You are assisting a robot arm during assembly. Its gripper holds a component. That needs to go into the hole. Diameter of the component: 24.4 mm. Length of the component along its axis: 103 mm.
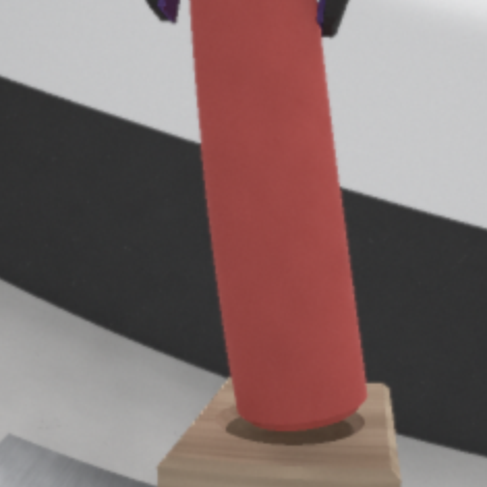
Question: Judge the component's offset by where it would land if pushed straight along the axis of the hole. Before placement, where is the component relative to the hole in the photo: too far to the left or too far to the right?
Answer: It's too far to the right.

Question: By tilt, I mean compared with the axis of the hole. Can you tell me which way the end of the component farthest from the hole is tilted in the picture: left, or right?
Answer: Left

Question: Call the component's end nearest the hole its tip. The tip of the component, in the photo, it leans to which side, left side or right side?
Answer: right

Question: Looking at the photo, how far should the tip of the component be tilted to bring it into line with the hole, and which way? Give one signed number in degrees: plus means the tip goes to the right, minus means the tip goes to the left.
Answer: -8°

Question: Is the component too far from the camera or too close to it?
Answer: Too close to the camera, by 3.7 mm.

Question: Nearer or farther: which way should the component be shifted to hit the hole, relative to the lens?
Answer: Farther
